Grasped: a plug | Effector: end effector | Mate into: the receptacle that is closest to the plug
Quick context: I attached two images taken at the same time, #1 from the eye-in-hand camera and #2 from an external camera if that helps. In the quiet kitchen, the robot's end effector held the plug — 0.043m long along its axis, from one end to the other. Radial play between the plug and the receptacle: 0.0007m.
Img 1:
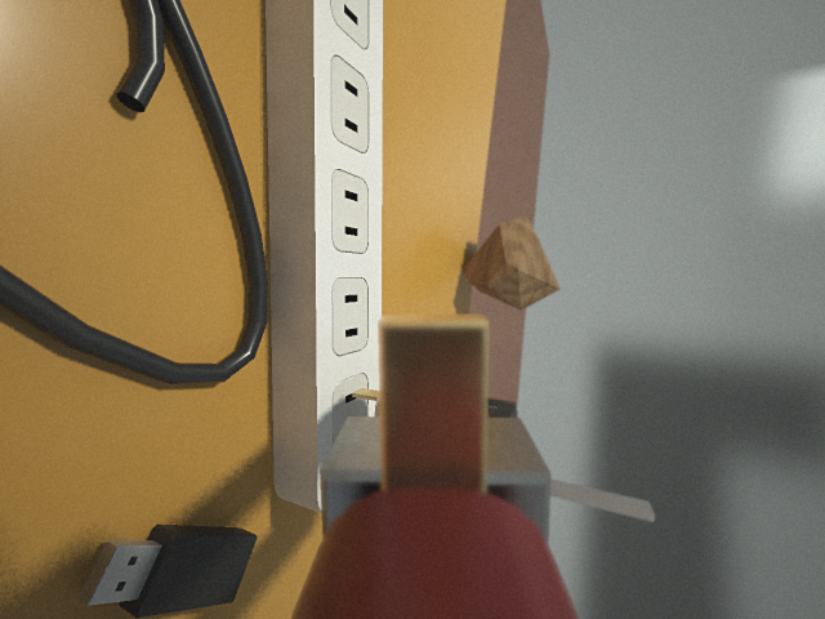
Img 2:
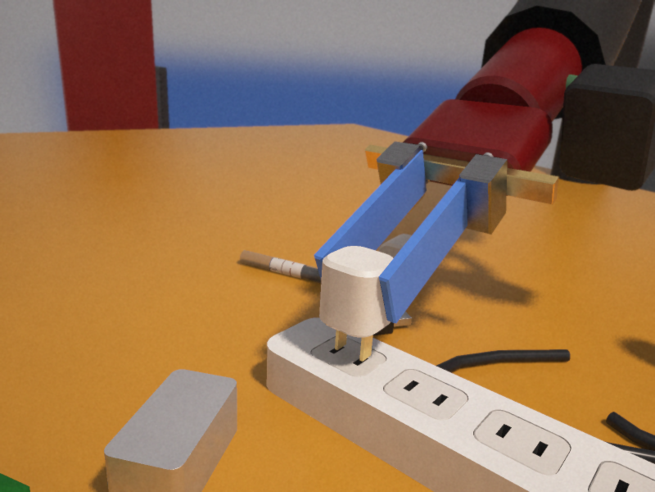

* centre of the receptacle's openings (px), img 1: (351, 413)
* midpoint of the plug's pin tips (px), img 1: (356, 408)
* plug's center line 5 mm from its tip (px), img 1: (368, 410)
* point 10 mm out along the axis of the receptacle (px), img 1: (373, 418)
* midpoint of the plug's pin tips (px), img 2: (352, 352)
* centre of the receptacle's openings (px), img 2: (348, 355)
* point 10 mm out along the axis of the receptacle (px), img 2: (350, 334)
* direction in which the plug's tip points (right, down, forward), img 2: [-0.05, 0.93, 0.35]
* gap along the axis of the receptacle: 2 mm
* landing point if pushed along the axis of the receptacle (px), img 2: (352, 357)
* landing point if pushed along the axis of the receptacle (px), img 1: (352, 407)
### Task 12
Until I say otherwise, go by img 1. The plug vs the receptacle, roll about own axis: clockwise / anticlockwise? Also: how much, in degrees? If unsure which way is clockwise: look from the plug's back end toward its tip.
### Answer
anticlockwise, 3°
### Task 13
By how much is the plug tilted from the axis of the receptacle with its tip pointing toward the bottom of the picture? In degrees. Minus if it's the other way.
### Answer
0
